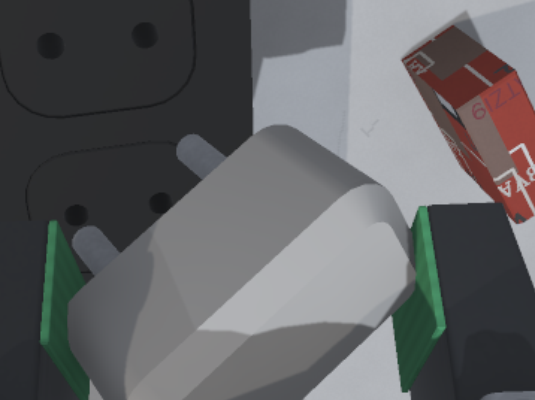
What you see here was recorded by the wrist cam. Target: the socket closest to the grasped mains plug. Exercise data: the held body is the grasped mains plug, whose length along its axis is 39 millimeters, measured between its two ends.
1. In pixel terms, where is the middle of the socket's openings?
[98, 40]
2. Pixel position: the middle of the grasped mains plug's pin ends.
[137, 192]
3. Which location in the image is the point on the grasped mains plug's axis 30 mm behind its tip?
[253, 307]
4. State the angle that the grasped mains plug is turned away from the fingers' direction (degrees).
41.3°
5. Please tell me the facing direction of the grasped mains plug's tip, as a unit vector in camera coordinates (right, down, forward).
[-0.51, -0.44, 0.74]
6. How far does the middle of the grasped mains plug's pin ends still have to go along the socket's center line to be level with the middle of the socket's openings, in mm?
62.7 mm
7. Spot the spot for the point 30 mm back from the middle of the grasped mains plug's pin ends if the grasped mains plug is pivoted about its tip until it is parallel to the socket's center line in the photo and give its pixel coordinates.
[172, 325]
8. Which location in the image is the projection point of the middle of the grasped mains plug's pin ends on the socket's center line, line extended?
[138, 191]
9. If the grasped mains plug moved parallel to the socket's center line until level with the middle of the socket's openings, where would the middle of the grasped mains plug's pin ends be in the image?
[97, 41]
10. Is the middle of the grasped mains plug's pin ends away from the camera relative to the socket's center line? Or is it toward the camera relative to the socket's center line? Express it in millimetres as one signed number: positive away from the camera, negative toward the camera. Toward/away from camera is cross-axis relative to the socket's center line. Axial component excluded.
0.1
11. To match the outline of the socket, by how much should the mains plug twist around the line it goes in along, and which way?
Clockwise, 28.8°.
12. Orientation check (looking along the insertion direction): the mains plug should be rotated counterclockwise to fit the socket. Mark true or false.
False
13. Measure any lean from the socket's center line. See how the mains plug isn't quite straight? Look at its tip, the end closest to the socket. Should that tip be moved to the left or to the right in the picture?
Right
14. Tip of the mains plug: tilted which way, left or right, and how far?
18.0° to the left
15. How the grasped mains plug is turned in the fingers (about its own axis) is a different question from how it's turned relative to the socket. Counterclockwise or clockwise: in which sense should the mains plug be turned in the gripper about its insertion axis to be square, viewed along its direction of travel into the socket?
Clockwise
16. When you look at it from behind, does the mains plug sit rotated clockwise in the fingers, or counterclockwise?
counterclockwise
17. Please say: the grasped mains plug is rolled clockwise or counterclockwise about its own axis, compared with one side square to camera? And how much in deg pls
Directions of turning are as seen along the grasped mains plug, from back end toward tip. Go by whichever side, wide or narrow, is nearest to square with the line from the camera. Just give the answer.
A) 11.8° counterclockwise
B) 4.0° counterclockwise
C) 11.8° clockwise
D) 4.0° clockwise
D
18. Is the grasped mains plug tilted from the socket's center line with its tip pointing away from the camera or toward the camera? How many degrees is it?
Toward, 3.6°
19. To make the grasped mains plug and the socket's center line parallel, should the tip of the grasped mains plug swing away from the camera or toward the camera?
Away
